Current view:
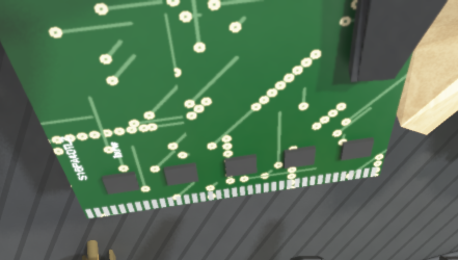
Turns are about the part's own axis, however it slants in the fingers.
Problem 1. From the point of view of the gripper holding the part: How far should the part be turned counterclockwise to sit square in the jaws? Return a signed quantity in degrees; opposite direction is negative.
-8.6
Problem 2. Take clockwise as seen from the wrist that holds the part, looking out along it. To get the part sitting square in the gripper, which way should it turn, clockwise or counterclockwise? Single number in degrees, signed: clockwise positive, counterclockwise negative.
8.6
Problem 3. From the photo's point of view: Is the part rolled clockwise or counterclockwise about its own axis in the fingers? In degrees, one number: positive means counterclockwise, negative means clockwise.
8.6
